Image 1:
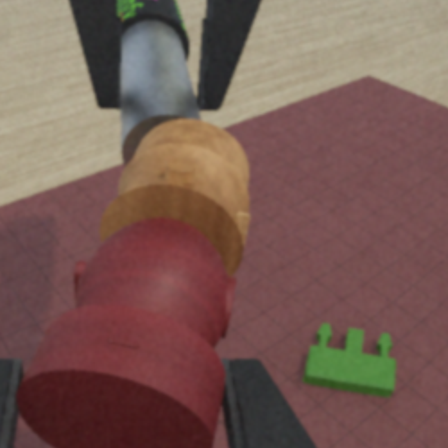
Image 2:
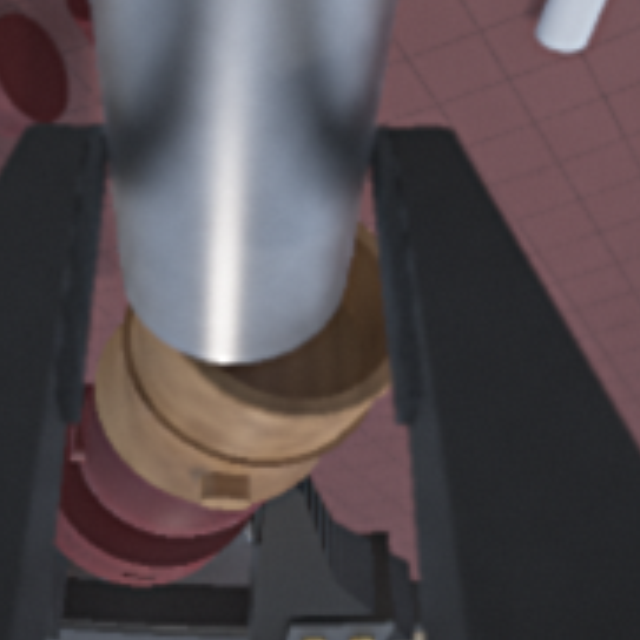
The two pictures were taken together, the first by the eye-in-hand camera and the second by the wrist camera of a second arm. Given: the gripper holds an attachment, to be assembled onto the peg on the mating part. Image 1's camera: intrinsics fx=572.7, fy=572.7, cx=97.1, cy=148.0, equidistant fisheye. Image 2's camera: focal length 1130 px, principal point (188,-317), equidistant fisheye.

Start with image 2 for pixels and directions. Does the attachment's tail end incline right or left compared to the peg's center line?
left

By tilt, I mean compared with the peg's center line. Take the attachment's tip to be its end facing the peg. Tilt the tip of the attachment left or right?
Left
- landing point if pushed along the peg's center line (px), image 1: (188,152)
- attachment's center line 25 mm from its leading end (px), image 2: (219,392)
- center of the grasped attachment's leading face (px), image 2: (291,298)
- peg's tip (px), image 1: (164,152)
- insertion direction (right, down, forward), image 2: [-0.01, -0.86, -0.52]
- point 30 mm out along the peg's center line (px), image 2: (229,387)
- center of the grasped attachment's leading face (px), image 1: (191,169)
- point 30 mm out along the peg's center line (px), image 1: (176,238)
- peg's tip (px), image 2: (234,264)
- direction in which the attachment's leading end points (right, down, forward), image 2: [0.26, -0.83, -0.50]
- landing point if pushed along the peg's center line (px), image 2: (295,264)

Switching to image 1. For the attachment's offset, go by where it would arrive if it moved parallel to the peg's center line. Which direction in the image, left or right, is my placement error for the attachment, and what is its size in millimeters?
Right, 5.4 mm

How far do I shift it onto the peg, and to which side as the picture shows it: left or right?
5.4 mm to the left

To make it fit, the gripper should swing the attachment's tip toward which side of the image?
Left
